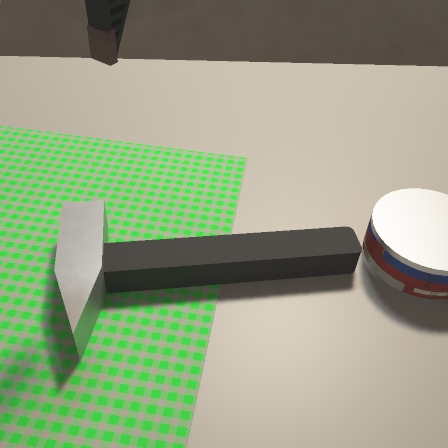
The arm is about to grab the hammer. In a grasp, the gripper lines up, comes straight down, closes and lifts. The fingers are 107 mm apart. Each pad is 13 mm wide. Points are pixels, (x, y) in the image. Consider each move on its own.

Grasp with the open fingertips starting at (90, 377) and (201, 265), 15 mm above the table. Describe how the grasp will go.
A finger hits the hammer on the way in.

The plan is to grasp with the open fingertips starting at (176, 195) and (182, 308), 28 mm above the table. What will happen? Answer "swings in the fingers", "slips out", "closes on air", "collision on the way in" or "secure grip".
closes on air

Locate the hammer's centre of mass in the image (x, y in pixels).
(97, 261)
